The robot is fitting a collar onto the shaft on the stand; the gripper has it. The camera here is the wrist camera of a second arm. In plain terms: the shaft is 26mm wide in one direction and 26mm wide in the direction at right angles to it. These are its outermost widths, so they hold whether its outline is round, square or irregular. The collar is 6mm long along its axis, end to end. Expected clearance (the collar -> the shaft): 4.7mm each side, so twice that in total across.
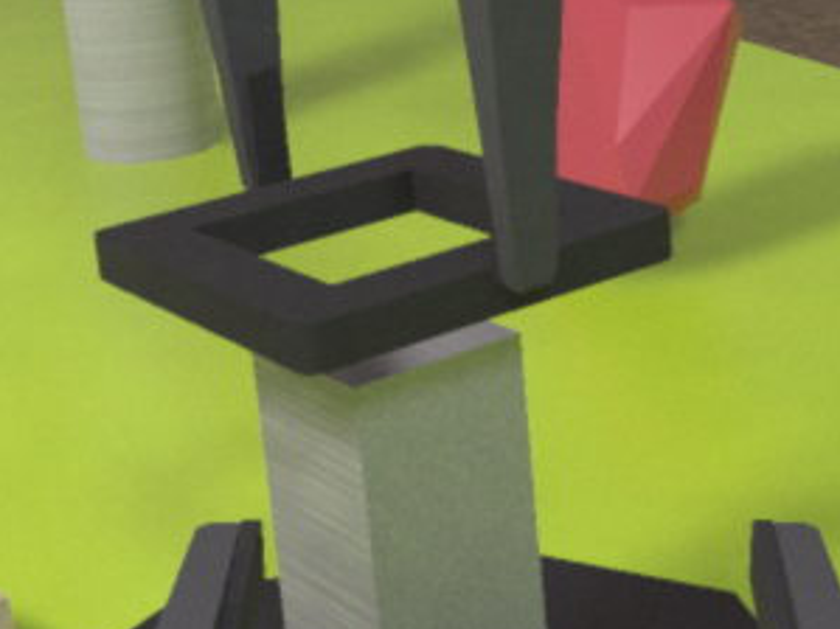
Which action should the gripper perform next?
It's lined up and straight, so push it straight on.
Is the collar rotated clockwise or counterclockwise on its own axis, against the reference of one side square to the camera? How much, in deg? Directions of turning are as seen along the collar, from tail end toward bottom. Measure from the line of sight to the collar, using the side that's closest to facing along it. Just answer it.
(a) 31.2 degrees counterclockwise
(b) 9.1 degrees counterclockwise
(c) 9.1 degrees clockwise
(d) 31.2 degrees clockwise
a
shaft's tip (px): (383, 336)
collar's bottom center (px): (380, 267)
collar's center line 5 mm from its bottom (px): (376, 231)
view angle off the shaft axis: 70.3 degrees
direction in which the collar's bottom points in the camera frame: [0.08, 0.96, 0.25]
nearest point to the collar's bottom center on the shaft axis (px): (376, 264)
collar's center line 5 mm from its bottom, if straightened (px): (376, 231)
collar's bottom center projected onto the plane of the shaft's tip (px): (387, 340)
